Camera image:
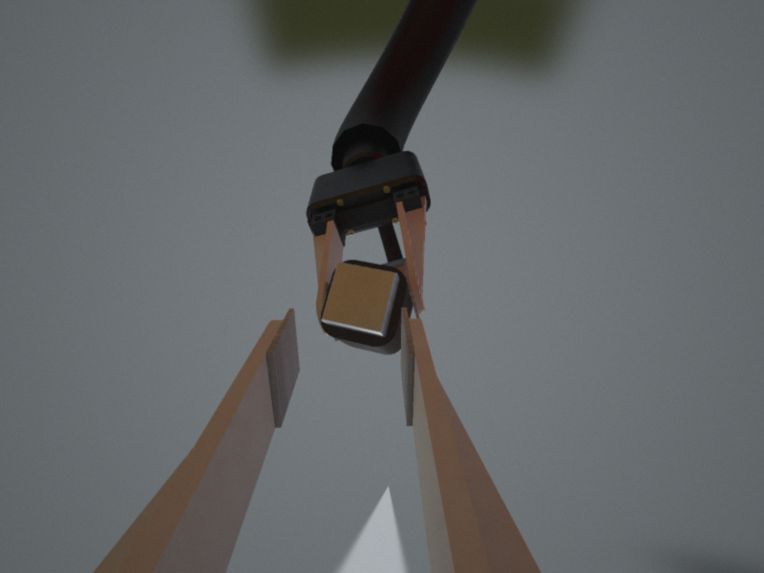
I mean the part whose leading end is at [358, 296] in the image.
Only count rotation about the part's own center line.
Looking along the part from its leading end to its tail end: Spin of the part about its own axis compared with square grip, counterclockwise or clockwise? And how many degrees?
25° clockwise
